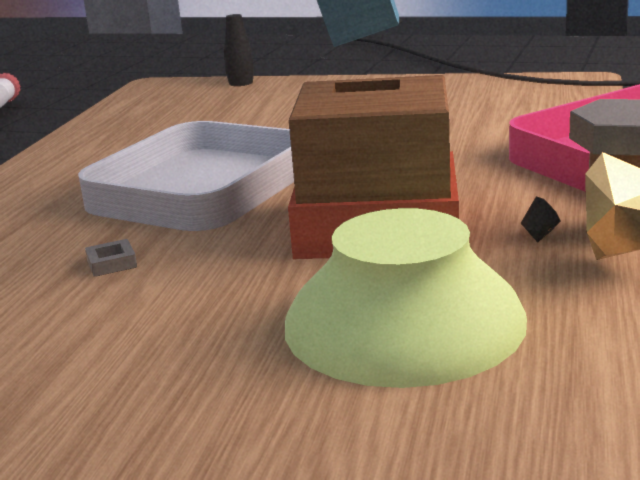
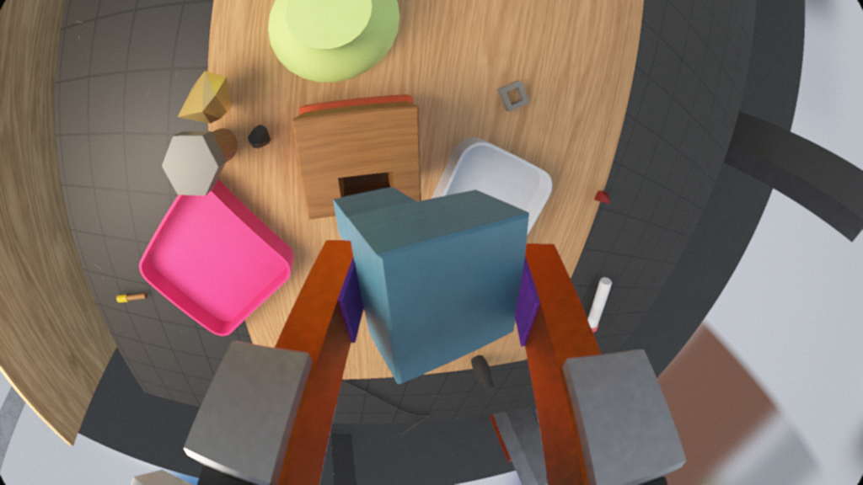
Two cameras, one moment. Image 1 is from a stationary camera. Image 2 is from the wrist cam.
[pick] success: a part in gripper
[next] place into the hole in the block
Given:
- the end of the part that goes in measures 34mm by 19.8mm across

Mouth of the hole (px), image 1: [366, 86]
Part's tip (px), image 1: [366, 30]
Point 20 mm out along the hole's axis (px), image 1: [364, 47]
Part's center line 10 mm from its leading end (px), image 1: [360, 11]
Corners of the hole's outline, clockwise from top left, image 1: [334, 82], [400, 79], [399, 89], [331, 92]
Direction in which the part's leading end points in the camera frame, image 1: [0.35, 0.83, 0.43]
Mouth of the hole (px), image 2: [366, 189]
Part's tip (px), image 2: [365, 209]
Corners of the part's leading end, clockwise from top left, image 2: [333, 199], [392, 186], [395, 219], [338, 233]
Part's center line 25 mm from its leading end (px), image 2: [381, 225]
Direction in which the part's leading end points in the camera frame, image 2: [-0.48, -0.38, 0.79]
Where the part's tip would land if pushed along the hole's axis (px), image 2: [364, 191]
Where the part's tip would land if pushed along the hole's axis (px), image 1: [369, 85]
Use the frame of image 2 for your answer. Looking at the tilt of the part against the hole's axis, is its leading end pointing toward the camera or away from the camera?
Away
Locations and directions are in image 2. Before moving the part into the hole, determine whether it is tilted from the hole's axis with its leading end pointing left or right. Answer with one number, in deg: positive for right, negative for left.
-16
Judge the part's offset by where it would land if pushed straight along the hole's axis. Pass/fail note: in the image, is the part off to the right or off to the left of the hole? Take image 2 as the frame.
Off to the left
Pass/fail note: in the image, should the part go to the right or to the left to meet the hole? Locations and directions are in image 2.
To the right
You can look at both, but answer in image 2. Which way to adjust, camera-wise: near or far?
Near.
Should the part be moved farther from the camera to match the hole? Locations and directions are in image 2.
No
